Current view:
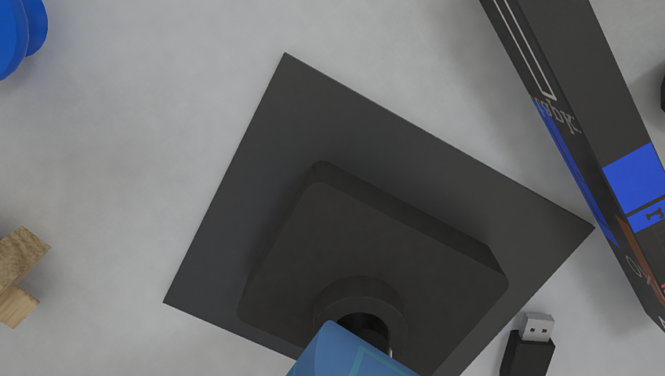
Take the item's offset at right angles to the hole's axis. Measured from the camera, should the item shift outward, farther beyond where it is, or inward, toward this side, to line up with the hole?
Inward
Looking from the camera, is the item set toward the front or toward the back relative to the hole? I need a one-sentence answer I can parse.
It is set toward the back.
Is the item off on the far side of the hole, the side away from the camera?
Yes
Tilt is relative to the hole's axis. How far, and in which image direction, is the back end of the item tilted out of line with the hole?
14° to the left
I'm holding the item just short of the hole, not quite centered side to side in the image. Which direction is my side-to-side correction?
Leftward.
